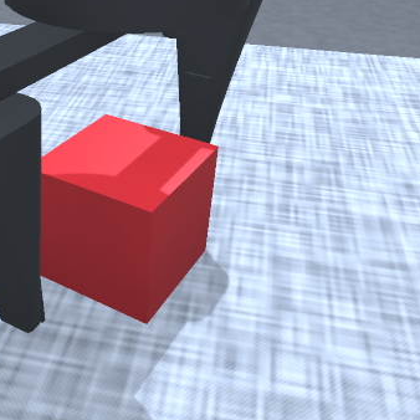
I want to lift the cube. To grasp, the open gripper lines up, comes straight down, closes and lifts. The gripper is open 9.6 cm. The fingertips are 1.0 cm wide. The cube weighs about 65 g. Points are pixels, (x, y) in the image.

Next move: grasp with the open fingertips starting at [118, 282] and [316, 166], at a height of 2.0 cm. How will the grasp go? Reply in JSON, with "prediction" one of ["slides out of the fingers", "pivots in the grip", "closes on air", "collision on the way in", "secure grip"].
{"prediction": "slides out of the fingers"}
